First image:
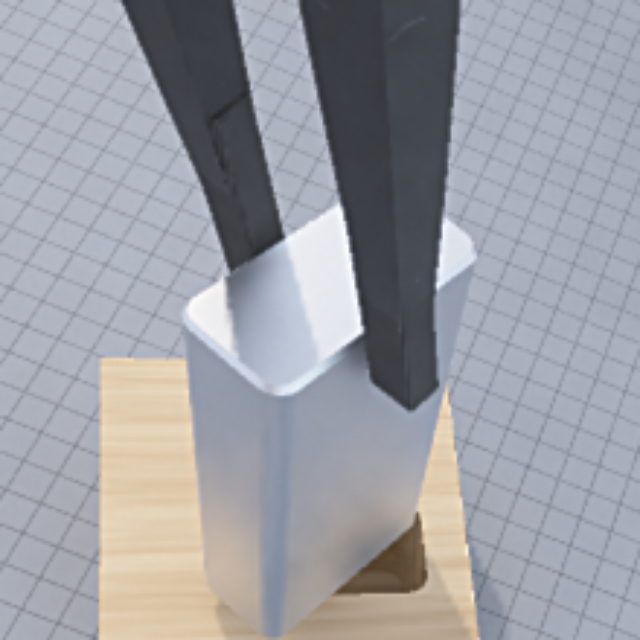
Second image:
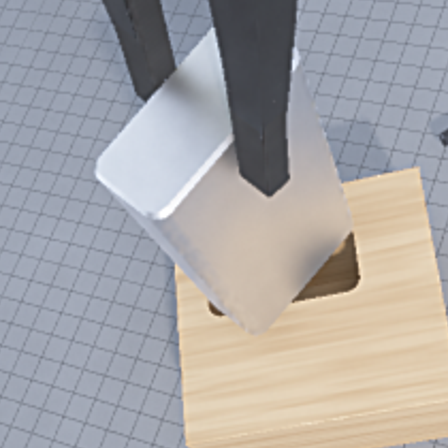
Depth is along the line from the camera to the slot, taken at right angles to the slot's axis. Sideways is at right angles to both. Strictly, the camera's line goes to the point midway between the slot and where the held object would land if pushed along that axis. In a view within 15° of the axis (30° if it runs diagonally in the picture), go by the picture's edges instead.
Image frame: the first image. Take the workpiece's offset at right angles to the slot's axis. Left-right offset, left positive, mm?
1.2 mm
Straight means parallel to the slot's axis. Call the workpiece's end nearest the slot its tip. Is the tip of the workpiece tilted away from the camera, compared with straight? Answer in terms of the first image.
No
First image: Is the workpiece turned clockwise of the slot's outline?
No.
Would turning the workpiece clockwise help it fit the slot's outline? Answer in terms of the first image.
Yes.
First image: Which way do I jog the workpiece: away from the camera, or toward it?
away
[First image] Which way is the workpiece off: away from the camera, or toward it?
toward
